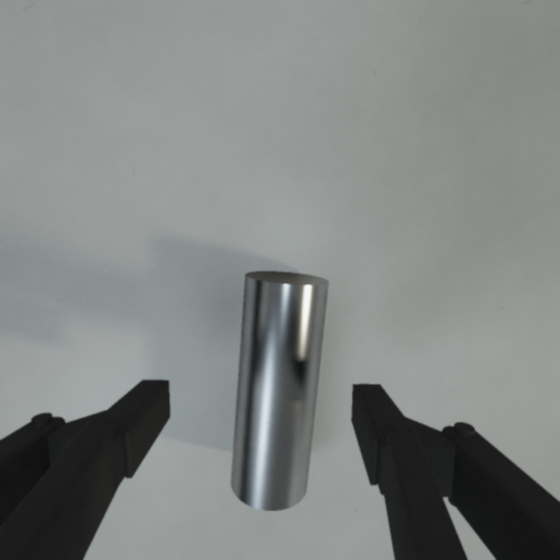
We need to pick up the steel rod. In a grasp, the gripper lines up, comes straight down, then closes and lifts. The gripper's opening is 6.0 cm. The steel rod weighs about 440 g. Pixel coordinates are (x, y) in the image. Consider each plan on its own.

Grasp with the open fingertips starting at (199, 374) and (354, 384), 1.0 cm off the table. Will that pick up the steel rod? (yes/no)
yes

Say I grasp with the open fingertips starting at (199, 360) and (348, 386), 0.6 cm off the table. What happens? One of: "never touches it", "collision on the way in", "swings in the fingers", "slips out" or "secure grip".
secure grip

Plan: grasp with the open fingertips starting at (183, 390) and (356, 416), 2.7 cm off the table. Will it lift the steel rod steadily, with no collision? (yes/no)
no

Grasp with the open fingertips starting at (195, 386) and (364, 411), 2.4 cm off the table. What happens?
It slips out of the fingers as they lift.
